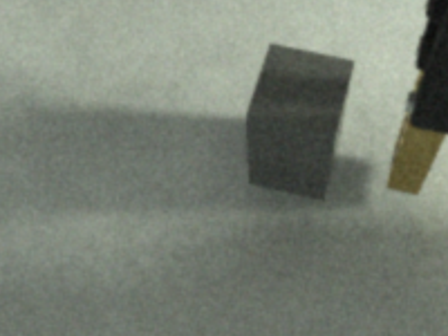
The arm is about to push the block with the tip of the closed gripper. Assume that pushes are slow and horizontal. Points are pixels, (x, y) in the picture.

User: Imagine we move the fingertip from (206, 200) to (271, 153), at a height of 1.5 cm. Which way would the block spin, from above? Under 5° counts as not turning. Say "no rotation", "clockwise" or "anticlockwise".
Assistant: clockwise
